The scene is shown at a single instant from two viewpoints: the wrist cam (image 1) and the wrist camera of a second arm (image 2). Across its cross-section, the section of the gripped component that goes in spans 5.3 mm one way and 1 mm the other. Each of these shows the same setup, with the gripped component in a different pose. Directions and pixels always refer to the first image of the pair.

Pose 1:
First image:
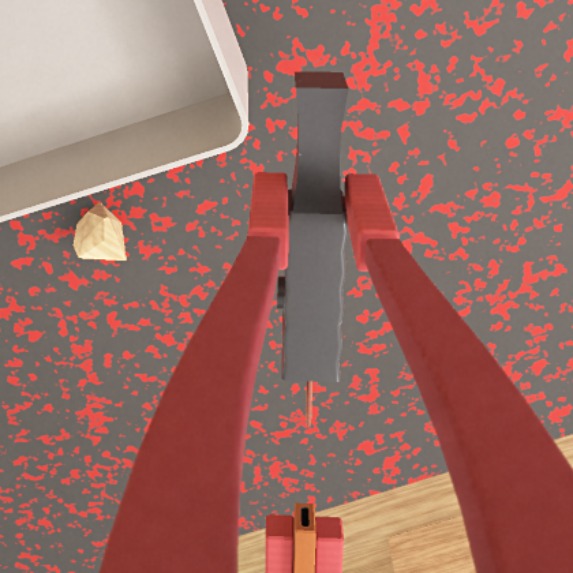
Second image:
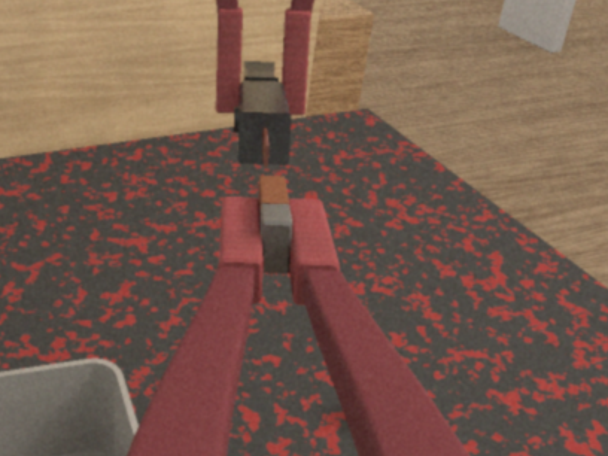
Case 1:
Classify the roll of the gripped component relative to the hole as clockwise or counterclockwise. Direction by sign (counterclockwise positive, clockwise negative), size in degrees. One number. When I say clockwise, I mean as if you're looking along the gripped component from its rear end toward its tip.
0

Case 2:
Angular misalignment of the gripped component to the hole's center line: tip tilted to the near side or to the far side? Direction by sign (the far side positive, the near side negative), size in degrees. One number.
0

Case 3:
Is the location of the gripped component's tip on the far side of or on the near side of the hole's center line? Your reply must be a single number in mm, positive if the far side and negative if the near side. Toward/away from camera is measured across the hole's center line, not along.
0.0
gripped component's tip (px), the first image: [308, 418]
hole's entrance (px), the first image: [305, 516]
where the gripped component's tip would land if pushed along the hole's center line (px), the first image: [305, 516]
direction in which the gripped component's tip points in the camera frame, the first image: [0.00, 0.94, 0.34]
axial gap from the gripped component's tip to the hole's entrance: 27.1 mm

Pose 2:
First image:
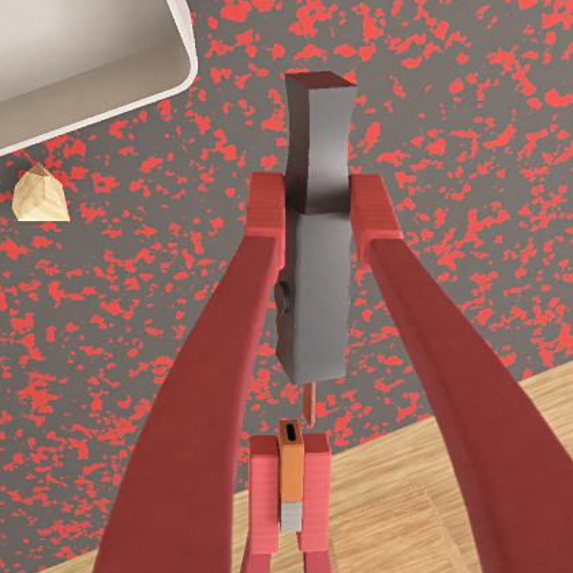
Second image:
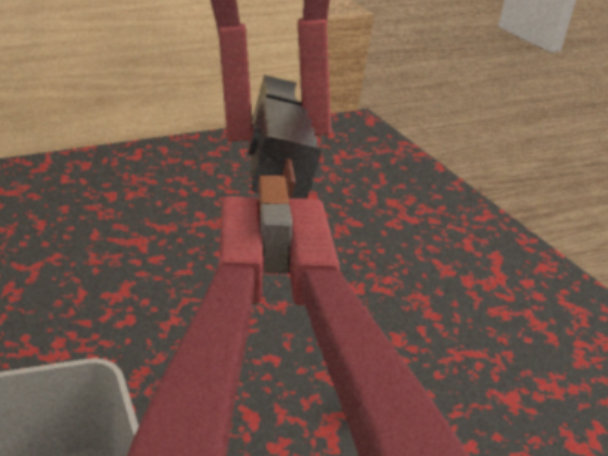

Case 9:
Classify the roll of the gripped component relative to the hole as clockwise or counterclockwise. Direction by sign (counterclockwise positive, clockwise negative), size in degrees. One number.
12

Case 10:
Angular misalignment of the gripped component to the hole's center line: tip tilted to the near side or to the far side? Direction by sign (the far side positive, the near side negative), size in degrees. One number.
0

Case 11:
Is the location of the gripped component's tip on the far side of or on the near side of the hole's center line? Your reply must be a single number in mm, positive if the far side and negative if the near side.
0.6
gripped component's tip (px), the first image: [308, 418]
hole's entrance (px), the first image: [290, 431]
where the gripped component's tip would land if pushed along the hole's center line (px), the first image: [307, 431]
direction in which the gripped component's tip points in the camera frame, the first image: [0.00, 0.94, 0.34]
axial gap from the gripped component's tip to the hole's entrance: 3.3 mm

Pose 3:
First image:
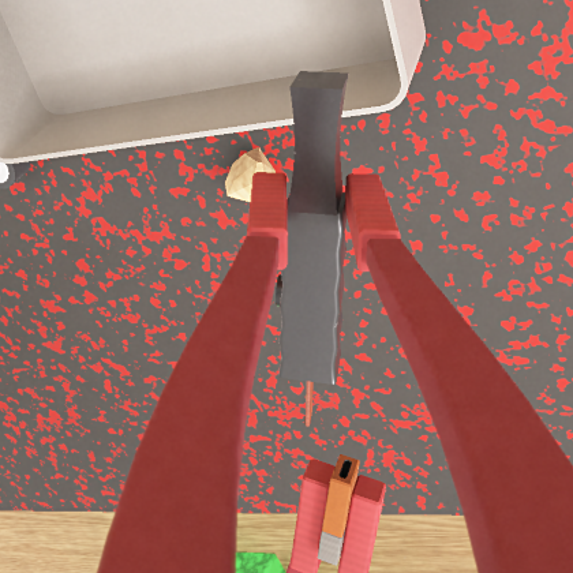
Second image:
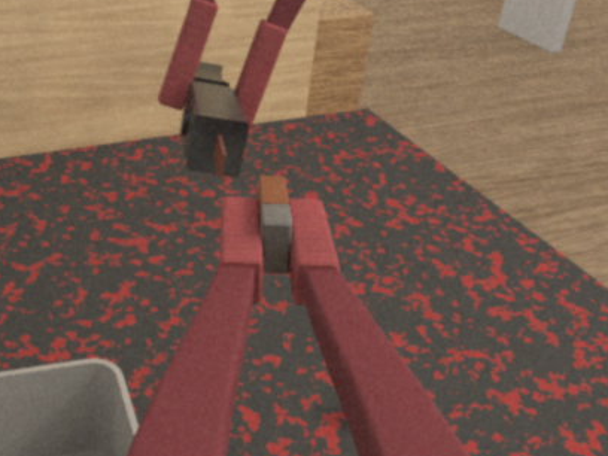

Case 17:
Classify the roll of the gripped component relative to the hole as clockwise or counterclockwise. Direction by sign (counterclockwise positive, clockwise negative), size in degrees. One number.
9

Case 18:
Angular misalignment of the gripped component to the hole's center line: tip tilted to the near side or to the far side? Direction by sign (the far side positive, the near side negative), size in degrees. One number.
-1
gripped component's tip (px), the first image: [308, 418]
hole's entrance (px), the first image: [345, 468]
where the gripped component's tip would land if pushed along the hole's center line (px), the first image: [302, 461]
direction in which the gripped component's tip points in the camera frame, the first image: [0.00, 0.94, 0.34]
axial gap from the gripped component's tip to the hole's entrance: 11.9 mm

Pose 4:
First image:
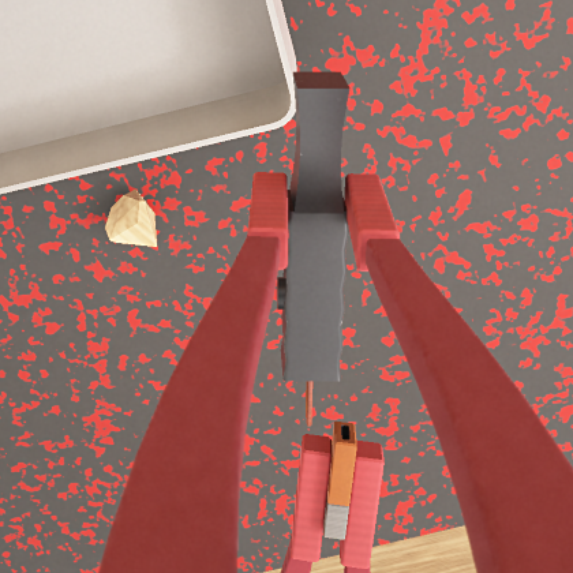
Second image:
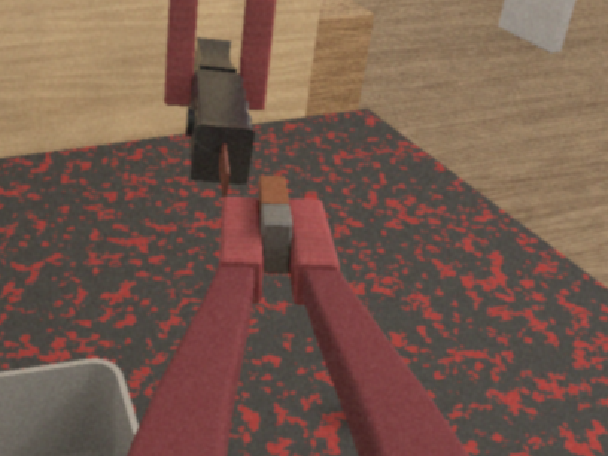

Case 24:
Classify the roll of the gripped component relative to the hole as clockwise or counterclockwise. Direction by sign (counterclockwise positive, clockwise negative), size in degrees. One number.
6

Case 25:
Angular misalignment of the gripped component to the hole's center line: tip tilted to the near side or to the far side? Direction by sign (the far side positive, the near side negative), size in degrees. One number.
7

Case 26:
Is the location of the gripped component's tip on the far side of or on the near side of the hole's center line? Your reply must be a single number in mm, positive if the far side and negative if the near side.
-2.0
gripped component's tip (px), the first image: [308, 418]
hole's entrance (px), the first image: [345, 432]
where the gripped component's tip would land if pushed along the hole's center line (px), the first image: [306, 430]
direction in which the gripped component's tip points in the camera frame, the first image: [0.00, 0.94, 0.34]
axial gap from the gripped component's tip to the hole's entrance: 2.9 mm

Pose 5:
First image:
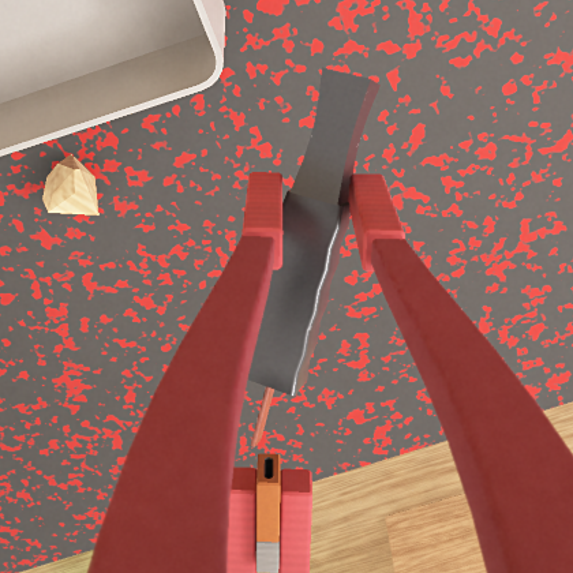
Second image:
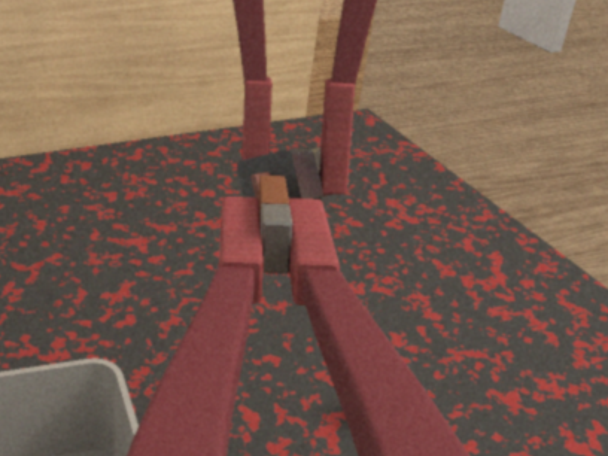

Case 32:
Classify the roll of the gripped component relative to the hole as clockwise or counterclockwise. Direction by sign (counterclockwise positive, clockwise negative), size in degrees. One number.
-17

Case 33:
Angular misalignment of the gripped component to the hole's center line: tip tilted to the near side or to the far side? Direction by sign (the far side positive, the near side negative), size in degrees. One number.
-16

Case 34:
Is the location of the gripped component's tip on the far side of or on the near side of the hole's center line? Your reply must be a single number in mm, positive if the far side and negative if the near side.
0.3
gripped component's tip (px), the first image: [255, 442]
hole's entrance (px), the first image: [268, 467]
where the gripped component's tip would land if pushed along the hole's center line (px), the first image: [255, 466]
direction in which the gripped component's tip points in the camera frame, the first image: [-0.24, 0.96, 0.10]
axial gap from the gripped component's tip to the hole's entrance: 6.2 mm
